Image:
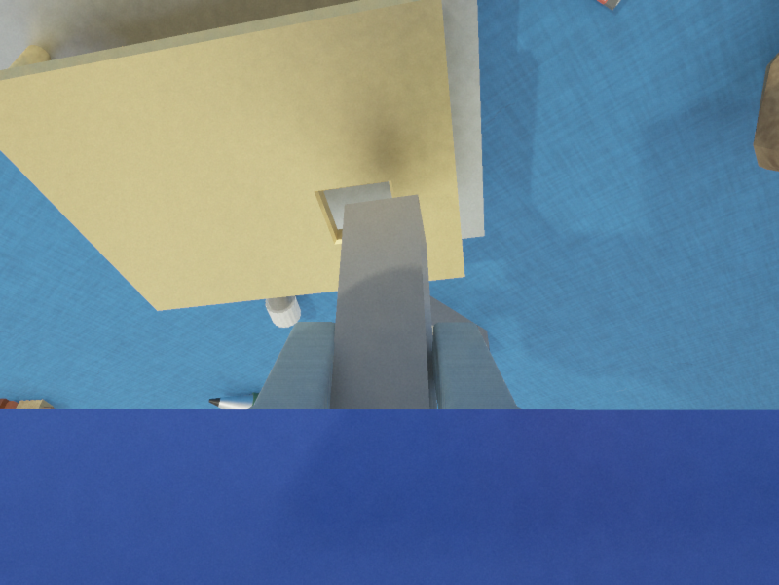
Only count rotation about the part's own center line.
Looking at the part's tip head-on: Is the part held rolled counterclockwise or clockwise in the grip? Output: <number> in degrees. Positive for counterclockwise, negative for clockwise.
-10.6

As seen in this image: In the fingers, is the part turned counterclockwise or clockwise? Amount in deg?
counterclockwise, 10.6°
